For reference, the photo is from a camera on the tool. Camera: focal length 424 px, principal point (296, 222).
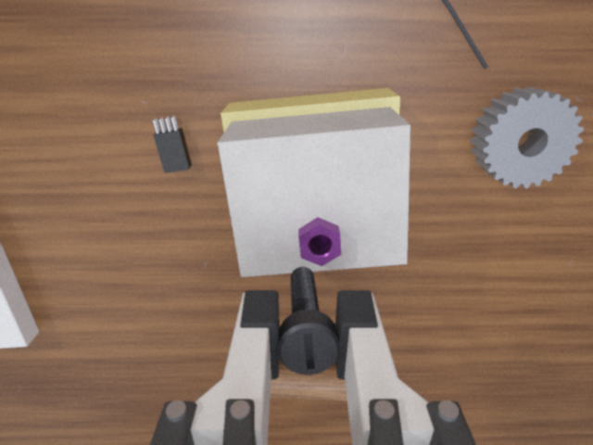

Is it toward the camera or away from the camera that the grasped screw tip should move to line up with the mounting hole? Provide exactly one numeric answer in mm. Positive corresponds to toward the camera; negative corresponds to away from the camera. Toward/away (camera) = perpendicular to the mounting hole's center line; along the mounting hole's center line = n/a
3.2

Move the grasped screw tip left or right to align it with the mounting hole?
right

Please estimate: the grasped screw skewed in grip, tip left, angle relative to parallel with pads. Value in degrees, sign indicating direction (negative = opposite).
2

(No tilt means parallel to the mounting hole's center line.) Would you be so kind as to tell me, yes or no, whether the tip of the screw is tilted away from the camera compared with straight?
Yes

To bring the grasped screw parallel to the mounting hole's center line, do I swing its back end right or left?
left

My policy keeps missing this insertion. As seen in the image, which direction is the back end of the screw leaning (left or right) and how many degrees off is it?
Right, 2 degrees

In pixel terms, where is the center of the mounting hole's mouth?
(320, 246)

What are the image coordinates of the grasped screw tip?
(302, 276)

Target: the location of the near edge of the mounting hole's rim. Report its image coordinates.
(319, 235)

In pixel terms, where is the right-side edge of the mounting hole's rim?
(331, 245)

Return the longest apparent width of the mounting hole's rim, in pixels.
23

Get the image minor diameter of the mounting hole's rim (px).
20

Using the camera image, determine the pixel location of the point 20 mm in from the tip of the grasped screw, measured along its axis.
(304, 302)

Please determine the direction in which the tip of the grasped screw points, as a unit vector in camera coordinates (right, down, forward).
[-0.03, -0.35, 0.94]

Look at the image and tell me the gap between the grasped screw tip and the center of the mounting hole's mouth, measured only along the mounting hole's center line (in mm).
19.2

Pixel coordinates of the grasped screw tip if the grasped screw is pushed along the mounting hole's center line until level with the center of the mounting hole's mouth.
(301, 253)
